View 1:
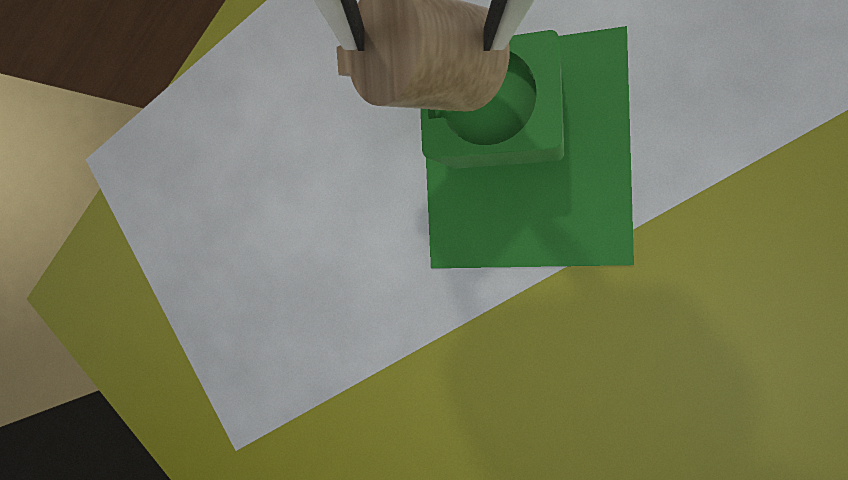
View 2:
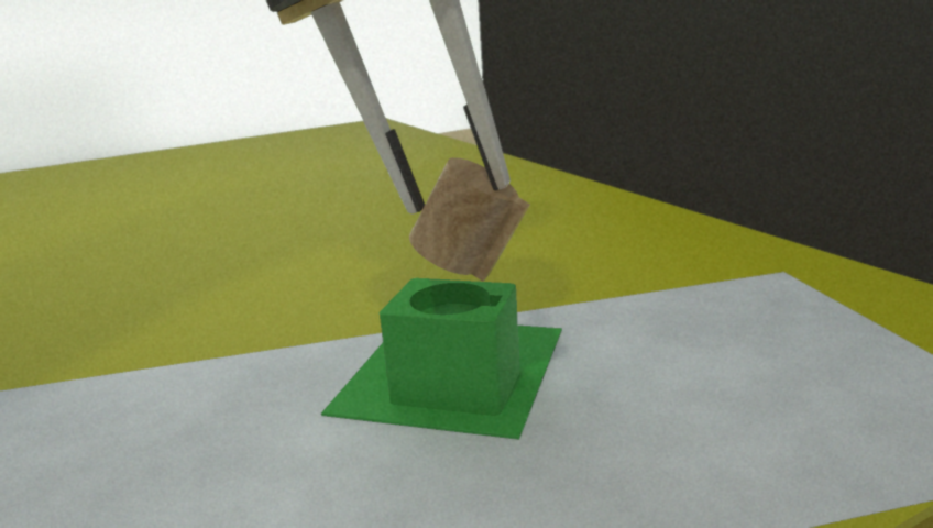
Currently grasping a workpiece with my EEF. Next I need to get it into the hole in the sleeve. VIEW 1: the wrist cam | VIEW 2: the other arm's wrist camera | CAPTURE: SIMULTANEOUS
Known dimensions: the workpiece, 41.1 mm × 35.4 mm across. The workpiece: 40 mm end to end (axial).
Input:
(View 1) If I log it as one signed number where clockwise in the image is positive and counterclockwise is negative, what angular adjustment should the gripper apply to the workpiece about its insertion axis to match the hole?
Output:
-2°

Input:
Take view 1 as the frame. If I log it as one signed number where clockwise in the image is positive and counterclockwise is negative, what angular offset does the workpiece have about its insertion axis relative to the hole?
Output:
2°

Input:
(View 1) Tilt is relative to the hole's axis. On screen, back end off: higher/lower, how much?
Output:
Lower, 5°

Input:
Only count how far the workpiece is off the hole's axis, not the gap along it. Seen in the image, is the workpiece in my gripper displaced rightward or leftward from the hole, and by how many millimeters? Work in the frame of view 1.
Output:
Leftward, 2.0 mm

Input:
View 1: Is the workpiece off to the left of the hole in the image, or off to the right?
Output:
It's off to the left.

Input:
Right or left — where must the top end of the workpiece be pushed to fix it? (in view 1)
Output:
It must be pushed to the right.

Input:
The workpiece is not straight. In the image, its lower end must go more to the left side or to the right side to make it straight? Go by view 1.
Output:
left

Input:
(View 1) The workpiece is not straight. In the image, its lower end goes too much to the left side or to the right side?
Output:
right

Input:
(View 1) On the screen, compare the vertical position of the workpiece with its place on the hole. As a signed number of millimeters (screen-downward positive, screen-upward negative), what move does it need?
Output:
+7.1 mm

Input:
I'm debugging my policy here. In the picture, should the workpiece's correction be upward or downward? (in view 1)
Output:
Downward
